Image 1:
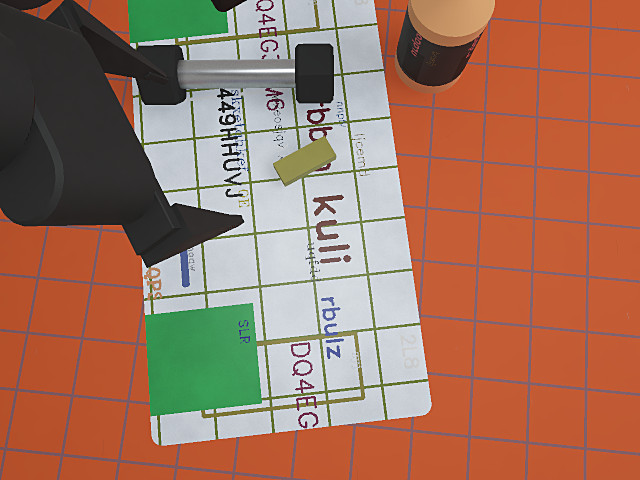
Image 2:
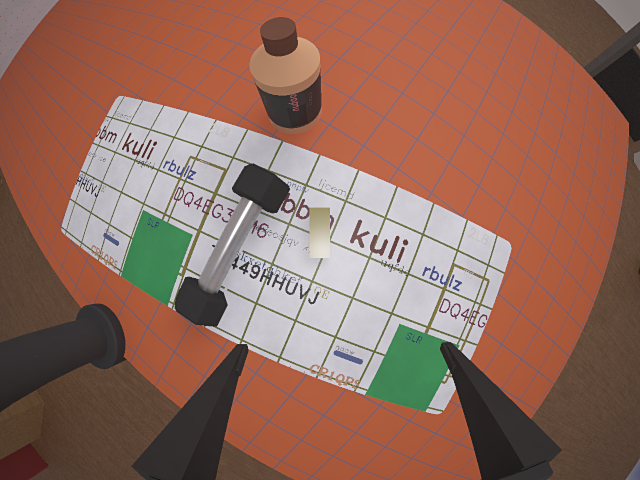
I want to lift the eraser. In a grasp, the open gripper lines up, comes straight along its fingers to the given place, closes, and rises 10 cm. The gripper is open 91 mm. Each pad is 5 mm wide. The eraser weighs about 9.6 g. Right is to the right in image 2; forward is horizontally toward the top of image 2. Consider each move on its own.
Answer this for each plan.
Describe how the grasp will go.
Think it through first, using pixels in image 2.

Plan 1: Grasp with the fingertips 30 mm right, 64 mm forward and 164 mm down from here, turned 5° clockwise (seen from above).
Open fingertips: (320, 234) and (406, 242)
Their height above the table: 7 mm
Way in: a finger hits the eraser at (318, 237).
Answer: A finger hits the eraser on the way in.

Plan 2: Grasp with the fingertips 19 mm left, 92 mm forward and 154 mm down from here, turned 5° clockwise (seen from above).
Open fingertips: (271, 206) and (361, 213)
Their height above the table: 17 mm
Way in: a finger hits the dumbbell at (265, 208).
Answer: A finger hits the dumbbell on the way in.

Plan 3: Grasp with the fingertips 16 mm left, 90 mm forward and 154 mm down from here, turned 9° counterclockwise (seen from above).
Open fingertips: (274, 218) and (363, 204)
Their height above the table: 18 mm
Way in: clear.
Between the pads: nothing. They close 6 mm short of it.
Answer: The fingers miss it, and close on air.
